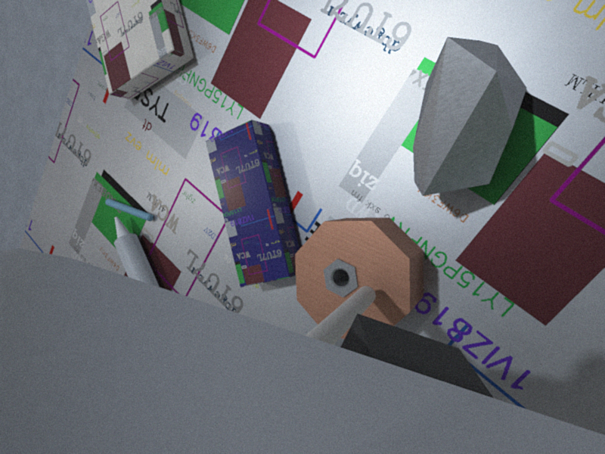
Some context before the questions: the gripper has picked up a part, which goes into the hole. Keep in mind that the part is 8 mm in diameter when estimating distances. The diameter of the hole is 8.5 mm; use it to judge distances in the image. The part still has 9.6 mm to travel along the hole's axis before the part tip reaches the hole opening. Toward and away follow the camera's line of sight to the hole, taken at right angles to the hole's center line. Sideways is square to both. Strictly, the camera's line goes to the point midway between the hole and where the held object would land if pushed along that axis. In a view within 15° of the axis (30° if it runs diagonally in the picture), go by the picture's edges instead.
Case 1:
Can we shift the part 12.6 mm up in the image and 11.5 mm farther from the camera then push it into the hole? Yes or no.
No. Swing the part's back end 3 degrees up in the image and 4 degrees farther from the camera, pivoting on its leading end. Then make that move, and push it straight in.
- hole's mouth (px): (340, 278)
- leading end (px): (366, 294)
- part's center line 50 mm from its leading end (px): (329, 331)
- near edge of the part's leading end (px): (374, 290)
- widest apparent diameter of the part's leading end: 19 px
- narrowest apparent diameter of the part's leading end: 17 px
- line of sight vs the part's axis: 20 degrees
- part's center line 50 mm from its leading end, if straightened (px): (317, 328)
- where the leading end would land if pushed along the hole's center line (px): (373, 290)
